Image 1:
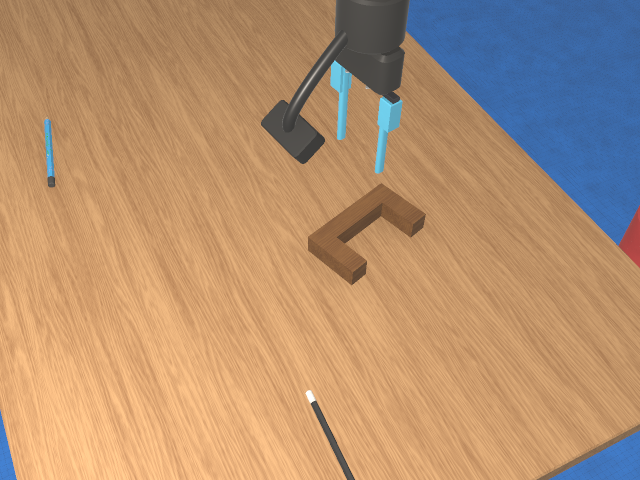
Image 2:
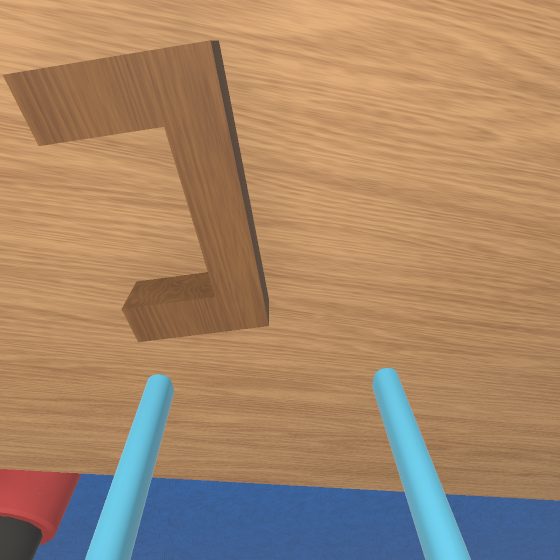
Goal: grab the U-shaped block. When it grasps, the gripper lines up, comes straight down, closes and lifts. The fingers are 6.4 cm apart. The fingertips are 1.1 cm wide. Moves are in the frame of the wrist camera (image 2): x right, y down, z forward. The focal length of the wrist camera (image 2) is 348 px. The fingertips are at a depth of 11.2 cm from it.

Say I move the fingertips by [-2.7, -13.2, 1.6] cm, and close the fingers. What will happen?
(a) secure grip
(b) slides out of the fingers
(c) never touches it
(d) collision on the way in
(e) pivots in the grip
c

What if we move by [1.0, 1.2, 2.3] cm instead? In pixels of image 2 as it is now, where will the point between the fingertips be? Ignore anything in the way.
[301, 394]

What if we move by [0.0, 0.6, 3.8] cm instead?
[275, 367]

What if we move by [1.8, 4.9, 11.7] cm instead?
[303, 403]

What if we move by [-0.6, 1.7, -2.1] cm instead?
[250, 467]

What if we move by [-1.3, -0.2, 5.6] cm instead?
[248, 343]

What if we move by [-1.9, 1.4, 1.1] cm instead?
[219, 410]

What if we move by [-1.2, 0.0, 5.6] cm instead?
[250, 346]

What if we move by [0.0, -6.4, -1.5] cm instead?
[272, 167]
